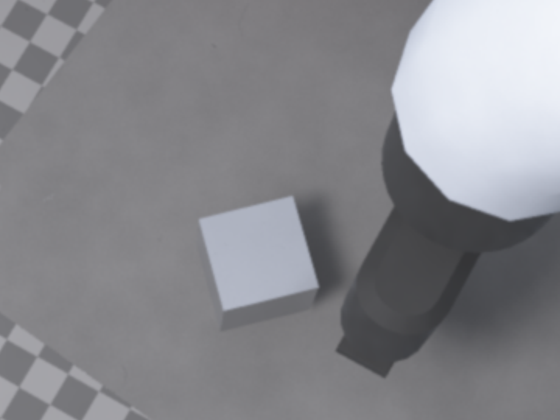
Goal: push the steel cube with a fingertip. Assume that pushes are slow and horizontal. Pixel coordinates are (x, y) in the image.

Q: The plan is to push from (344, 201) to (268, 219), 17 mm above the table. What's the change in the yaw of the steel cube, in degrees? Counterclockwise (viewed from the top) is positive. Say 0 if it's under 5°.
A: 33
